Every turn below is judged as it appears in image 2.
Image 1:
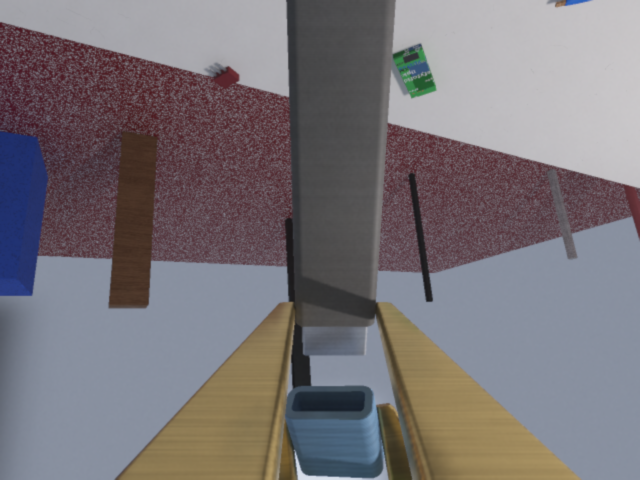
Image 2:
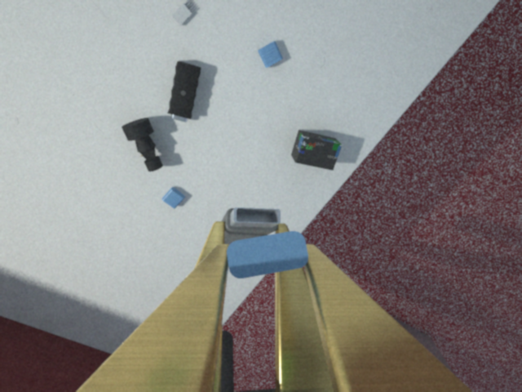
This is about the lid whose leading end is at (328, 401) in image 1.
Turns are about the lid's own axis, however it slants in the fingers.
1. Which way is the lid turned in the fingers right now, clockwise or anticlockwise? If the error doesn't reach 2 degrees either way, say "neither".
Anticlockwise

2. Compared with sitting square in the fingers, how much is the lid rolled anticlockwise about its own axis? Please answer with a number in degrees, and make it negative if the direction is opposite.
10
